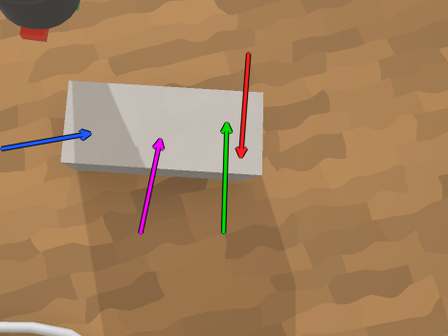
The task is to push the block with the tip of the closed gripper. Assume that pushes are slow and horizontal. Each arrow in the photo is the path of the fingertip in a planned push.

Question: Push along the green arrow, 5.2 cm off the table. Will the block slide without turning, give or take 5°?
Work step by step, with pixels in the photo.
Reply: The push goes from (223, 232) to (226, 124).
In the photo, it goes mostly up.
The center of mass is at (161, 134). Projected to the push's height, it's at (163, 128).
The push's line passes right of the center of mass.
Pushing up, right of the center of mass, turns it counterclockwise.
Answer: No.
